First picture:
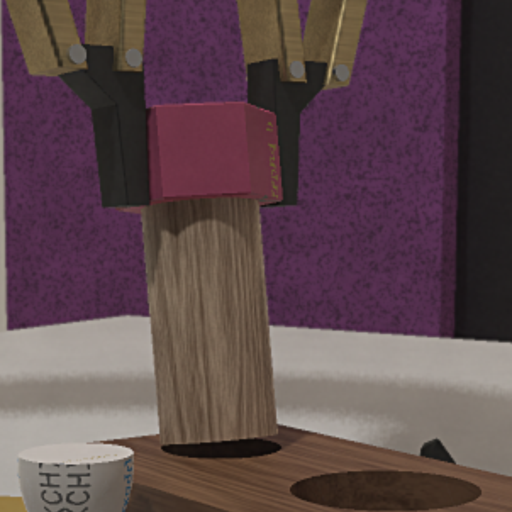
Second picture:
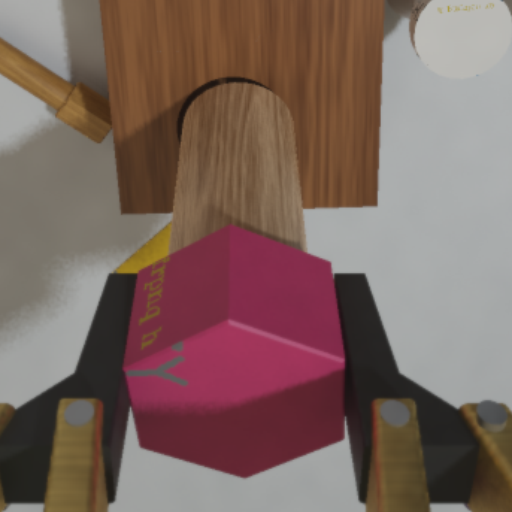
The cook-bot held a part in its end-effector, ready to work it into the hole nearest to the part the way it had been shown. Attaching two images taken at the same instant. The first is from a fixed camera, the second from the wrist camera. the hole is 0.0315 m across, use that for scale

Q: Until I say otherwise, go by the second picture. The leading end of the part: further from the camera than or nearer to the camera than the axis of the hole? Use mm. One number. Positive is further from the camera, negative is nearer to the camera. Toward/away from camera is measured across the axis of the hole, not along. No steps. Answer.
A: -1.1

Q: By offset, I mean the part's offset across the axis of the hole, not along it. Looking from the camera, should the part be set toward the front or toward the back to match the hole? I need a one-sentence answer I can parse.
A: It should be set toward the back.

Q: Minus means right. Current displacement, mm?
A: -1.4 mm

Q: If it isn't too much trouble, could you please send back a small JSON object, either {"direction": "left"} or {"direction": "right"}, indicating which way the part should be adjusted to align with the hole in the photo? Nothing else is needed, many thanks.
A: {"direction": "left"}

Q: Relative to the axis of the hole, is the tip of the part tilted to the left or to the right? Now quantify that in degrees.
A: 0°

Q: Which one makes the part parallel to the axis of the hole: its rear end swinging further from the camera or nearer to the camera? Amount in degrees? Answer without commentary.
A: 9° nearer
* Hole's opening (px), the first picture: (221, 447)
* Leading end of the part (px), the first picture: (219, 438)
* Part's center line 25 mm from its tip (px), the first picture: (211, 343)
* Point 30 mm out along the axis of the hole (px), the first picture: (221, 333)
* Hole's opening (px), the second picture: (233, 128)
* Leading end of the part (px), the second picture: (238, 129)
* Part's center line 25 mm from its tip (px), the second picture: (238, 188)
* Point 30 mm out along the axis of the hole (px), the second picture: (232, 183)
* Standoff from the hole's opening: 2.6 mm
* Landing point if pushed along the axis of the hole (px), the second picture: (238, 125)
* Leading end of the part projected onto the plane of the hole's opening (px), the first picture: (219, 448)

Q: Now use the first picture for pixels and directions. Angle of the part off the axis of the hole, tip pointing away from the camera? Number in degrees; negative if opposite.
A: -8

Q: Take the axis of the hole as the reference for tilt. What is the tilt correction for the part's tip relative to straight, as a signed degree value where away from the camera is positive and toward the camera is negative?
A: +8°

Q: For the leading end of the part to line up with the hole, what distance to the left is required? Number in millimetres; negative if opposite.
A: -0.6
